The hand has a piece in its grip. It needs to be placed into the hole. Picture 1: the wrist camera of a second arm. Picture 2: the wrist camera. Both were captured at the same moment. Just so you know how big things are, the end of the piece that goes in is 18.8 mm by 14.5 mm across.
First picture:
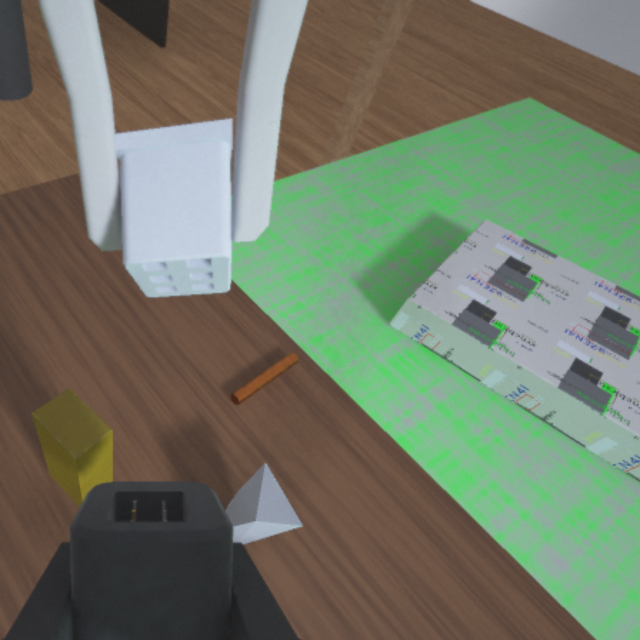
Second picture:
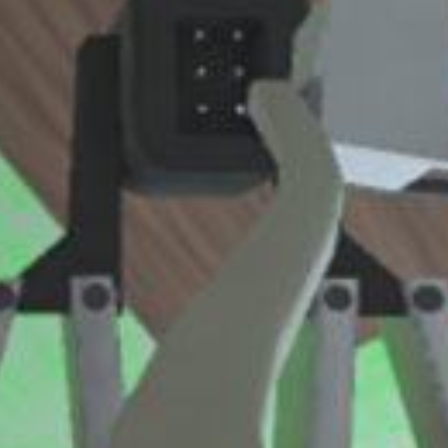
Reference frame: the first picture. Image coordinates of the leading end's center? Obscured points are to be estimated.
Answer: (182, 279)

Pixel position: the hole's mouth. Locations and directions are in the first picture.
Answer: (149, 504)

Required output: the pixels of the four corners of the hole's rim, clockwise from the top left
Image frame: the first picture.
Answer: (115, 491), (183, 491), (191, 521), (106, 521)

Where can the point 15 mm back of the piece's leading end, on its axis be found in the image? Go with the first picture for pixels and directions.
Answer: (180, 177)

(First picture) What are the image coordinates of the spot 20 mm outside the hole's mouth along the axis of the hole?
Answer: (149, 402)

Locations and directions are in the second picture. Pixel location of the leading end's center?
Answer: (348, 107)

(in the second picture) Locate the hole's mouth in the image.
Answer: (222, 76)

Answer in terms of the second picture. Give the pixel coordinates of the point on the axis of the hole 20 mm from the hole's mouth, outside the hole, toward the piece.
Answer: (257, 43)

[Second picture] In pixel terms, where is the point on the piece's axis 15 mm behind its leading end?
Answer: (391, 67)

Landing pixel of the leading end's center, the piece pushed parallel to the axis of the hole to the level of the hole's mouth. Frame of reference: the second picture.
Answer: (259, 160)

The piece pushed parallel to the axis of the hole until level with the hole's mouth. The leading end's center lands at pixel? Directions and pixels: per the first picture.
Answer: (179, 529)

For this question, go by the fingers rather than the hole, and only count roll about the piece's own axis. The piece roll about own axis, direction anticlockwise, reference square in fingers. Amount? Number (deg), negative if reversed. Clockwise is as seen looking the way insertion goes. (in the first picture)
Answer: -9.4

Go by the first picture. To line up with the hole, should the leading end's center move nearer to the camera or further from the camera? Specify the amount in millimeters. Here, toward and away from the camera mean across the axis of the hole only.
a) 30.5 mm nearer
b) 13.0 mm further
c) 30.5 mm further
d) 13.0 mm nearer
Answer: b

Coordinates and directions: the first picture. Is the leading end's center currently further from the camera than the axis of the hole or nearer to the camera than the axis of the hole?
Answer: nearer

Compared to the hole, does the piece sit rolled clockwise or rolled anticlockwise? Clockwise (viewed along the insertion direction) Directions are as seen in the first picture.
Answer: clockwise

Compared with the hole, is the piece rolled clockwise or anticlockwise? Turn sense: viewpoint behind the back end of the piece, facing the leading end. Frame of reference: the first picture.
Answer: clockwise

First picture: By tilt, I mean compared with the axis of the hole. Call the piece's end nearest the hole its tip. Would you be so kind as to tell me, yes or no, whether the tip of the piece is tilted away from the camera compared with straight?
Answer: No

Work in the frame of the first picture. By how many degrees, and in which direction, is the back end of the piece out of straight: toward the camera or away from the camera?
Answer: 5.0°, away from the camera

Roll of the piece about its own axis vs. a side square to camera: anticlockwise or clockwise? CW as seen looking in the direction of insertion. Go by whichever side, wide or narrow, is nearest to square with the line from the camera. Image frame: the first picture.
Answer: clockwise

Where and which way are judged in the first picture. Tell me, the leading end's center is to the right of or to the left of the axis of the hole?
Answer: right

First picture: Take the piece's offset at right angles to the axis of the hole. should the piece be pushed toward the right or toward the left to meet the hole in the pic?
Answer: toward the left

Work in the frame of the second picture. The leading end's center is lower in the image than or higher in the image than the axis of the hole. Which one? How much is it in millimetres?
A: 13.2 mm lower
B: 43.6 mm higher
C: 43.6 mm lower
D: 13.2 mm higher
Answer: A

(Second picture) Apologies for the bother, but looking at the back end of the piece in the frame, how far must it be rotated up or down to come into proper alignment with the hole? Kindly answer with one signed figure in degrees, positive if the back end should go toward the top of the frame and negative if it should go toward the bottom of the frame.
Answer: -5.1°

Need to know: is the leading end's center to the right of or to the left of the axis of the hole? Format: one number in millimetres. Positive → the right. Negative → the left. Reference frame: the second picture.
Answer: 5.1
